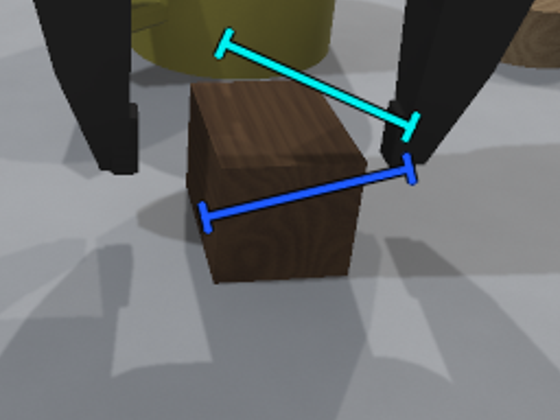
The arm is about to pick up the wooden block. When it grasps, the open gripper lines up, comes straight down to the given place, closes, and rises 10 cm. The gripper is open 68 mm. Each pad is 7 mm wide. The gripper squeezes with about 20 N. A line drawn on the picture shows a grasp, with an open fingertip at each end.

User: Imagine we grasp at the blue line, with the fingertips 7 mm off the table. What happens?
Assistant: A finger hits the wooden block on the way in.
